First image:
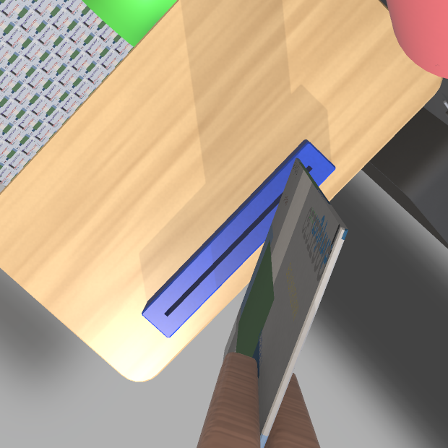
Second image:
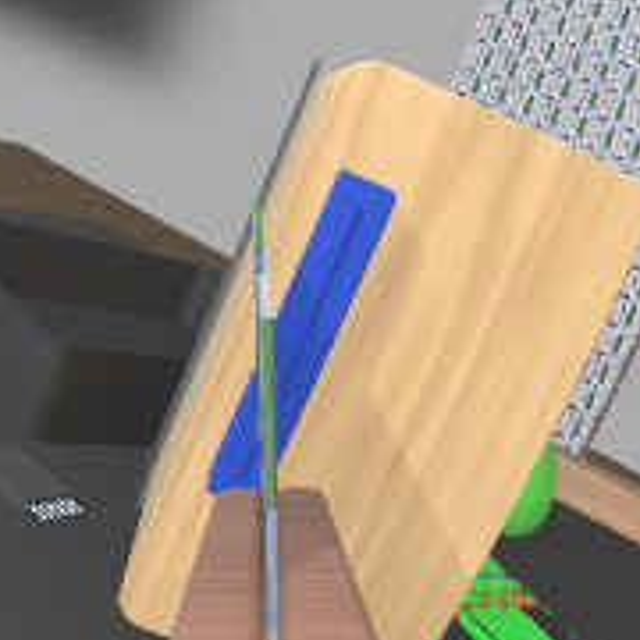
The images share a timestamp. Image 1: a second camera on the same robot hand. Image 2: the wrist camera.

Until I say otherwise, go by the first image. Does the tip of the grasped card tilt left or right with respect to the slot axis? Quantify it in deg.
0.7° right
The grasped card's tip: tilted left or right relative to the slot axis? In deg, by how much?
0.7° right
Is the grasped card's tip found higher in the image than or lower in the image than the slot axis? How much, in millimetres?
3.5 mm lower
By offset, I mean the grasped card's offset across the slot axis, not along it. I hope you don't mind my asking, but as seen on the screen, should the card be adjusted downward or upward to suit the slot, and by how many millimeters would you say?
Upward, 3.5 mm
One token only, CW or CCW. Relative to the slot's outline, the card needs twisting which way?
CW
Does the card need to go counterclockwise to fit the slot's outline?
No
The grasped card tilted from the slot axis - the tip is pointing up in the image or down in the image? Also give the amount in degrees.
0.7° down
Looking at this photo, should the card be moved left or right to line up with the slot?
It should be moved left.
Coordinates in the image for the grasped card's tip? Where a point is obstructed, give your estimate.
(261, 255)
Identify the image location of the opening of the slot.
(237, 242)
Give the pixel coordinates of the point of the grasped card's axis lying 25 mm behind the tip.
(261, 284)
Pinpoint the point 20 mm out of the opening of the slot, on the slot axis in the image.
(235, 263)
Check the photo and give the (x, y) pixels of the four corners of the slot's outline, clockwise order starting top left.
(306, 168), (309, 171), (170, 314), (166, 310)
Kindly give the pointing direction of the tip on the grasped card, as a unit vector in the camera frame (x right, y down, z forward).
[0.01, -0.11, 0.99]
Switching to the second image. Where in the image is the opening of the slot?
(299, 350)
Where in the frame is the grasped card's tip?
(258, 346)
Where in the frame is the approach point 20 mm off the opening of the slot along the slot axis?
(304, 386)
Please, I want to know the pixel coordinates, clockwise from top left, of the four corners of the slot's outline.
(356, 211), (362, 214), (245, 478), (239, 476)
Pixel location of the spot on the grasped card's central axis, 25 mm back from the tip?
(261, 392)
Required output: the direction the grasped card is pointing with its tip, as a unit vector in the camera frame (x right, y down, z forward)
[-0.02, -0.13, 0.99]
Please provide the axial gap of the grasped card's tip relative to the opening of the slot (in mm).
0.3
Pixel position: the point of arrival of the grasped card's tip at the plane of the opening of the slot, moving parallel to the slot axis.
(258, 345)
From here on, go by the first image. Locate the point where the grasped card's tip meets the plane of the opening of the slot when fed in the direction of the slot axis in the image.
(261, 255)
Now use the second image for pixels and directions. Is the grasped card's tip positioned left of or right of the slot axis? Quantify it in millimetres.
7.0 mm left
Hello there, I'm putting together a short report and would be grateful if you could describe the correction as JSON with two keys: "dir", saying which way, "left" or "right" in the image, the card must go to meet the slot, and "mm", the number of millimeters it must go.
{"dir": "right", "mm": 7.0}
